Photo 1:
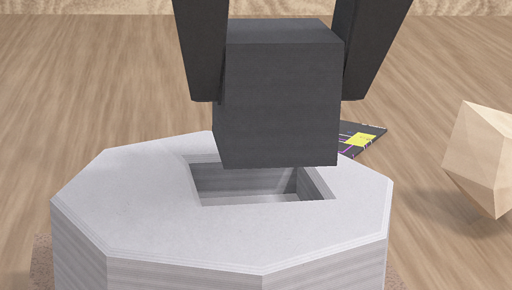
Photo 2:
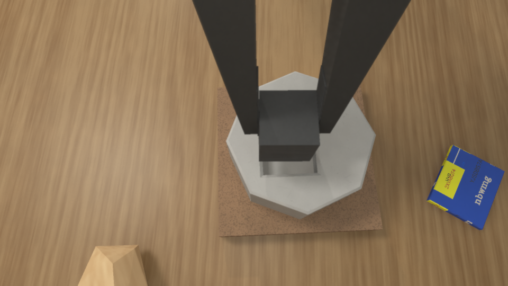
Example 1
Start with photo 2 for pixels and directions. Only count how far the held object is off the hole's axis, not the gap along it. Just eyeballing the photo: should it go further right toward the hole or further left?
It should go further right.
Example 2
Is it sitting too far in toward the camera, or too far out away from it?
Too far out away from it
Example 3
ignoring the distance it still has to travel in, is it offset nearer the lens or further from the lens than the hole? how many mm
further from the lens, 2 mm
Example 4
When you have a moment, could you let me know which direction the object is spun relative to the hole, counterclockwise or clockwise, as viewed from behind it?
Clockwise
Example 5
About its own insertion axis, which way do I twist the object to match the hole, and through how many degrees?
Counterclockwise, through 2 degrees.
